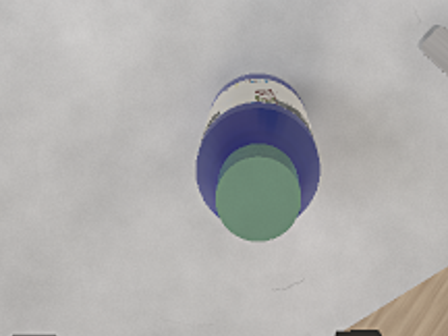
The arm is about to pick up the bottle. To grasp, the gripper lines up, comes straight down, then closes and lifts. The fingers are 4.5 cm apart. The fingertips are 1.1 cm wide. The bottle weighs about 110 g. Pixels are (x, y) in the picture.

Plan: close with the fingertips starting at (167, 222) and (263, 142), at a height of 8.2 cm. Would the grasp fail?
Yes
